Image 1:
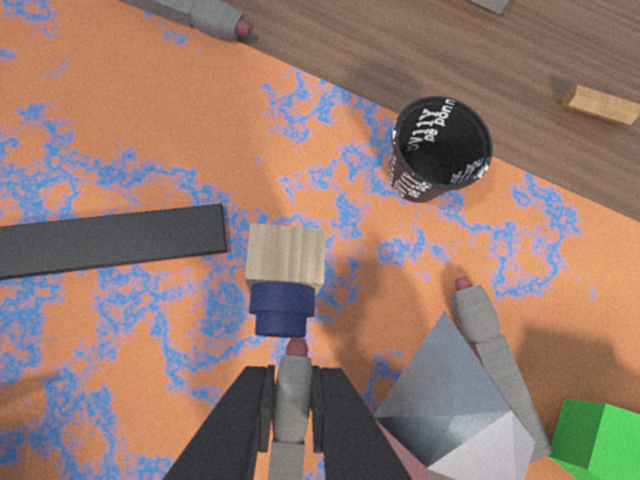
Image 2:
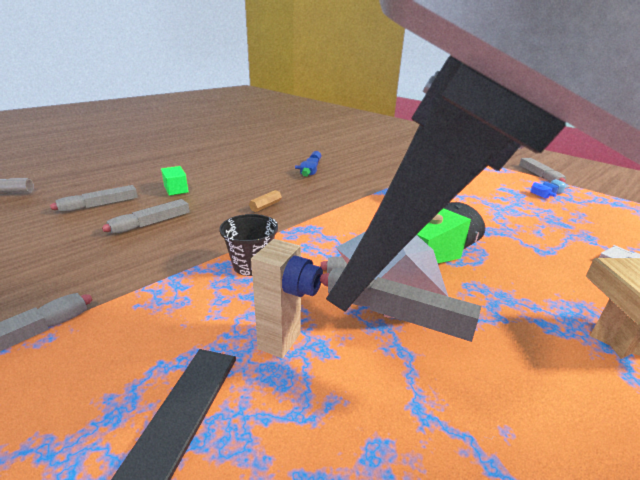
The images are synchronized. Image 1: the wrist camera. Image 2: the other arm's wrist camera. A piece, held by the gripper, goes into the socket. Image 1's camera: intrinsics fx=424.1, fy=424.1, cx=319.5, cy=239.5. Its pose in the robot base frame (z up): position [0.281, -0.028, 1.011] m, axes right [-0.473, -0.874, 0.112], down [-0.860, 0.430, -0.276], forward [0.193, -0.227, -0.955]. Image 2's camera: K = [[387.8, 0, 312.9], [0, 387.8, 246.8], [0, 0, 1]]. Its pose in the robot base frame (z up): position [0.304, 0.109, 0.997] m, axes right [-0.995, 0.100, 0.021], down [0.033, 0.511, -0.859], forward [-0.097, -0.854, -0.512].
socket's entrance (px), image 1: (280, 336)
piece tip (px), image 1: (298, 338)
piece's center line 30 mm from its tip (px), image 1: (286, 460)
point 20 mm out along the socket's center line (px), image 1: (274, 416)
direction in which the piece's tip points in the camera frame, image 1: [0.08, -0.95, 0.31]
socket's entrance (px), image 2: (317, 281)
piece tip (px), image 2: (322, 278)
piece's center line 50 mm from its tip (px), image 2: (430, 310)
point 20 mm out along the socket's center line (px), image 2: (359, 294)
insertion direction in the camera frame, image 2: [-0.90, -0.23, 0.36]
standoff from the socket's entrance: 0.2 mm
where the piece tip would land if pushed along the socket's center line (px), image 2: (321, 278)
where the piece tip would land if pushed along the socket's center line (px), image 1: (298, 337)

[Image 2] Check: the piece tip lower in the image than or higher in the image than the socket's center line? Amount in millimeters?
higher, 2.2 mm

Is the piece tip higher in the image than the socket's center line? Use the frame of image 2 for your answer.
yes

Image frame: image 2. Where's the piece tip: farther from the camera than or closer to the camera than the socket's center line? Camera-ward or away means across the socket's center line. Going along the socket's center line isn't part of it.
farther

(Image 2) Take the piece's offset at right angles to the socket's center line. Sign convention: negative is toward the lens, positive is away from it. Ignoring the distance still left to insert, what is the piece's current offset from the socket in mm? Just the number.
4.5

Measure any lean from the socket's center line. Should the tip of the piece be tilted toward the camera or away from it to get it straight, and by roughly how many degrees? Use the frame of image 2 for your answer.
Toward the camera, 3°

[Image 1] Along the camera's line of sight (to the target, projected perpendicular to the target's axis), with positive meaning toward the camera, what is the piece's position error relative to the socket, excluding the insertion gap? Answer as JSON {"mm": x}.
{"mm": -1.2}
